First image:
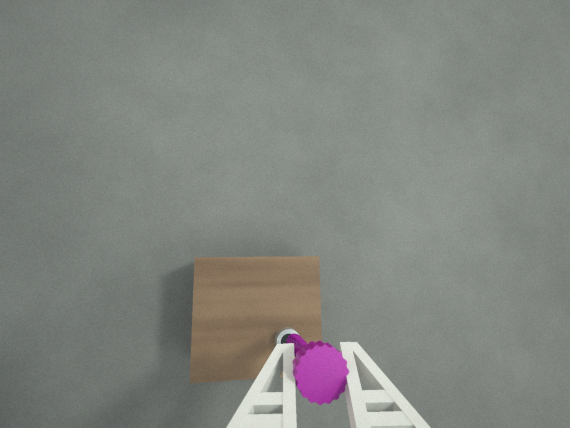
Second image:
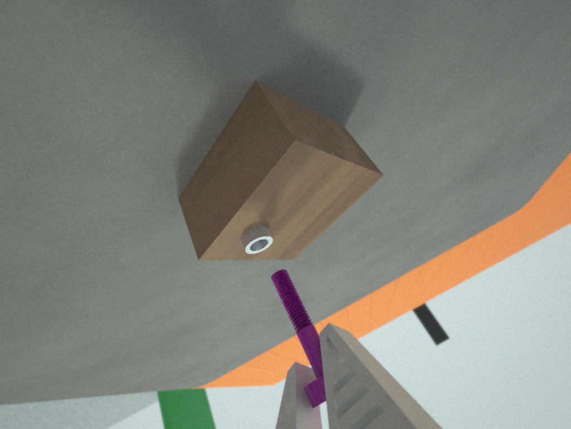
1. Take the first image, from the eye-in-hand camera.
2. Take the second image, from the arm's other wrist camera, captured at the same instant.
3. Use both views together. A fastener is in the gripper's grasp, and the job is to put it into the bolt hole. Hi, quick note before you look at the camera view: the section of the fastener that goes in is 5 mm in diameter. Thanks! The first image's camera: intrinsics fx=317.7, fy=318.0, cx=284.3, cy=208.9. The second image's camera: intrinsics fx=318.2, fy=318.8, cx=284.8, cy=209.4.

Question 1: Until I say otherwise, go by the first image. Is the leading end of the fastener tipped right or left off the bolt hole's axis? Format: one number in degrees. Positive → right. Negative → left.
0
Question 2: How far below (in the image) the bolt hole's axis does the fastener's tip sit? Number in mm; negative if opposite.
-2.3
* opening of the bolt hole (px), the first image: [288, 342]
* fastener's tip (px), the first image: [294, 341]
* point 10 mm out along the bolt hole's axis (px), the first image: [294, 349]
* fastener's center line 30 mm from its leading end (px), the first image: [320, 371]
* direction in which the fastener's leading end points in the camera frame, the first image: [-0.16, 0.18, 0.97]
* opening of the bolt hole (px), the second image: [259, 245]
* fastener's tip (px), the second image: [278, 273]
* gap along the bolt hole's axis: 9.7 mm
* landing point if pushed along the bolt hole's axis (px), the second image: [265, 245]
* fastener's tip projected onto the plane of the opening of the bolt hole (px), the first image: [288, 335]
